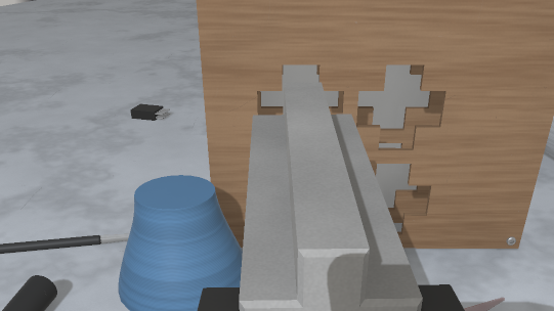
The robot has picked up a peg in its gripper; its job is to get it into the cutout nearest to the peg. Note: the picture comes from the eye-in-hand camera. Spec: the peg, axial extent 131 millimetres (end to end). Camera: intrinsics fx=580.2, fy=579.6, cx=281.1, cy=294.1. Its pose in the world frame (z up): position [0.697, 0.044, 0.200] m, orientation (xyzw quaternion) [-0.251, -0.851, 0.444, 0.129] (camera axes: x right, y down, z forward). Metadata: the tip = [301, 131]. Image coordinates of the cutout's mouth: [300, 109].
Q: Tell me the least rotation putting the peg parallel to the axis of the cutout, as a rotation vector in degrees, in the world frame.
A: [-1, 0, -2]
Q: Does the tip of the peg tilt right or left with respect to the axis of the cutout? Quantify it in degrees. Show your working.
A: Tip at [301, 131]
50 mm back along its center line: [308, 181]
If it were straight, that would be at [303, 182]
The difference has a component of 5.3 px right
At about 3.01 px/mm, that's 5.3 / 3.01 = 1.8 mm
Its tail end leans asin(1.8 / 50) = 2° that way, so its tip points left
Final answer: Left, 2°
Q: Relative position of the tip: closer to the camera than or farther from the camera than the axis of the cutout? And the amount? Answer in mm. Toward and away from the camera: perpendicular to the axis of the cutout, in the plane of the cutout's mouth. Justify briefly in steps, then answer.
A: Tip at [301, 131], cutout at [300, 109]
Gap along the axis ≈ 62.4 mm
Pushed straight in, it lands at [300, 88]
Its miss has a component of 21.3 px closer to the camera
Scale that way ≈ 2.04 px/mm
Offset = 21.3 / 2.04 = 10.4 mm
Final answer: Closer, 10.4 mm
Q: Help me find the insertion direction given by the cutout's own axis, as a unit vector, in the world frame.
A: [-0.56, -0.83, 0.00]
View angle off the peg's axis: 19°
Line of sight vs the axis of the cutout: 17°
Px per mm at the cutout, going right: 2.0
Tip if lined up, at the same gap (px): [301, 156]
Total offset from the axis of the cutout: 10.5 mm
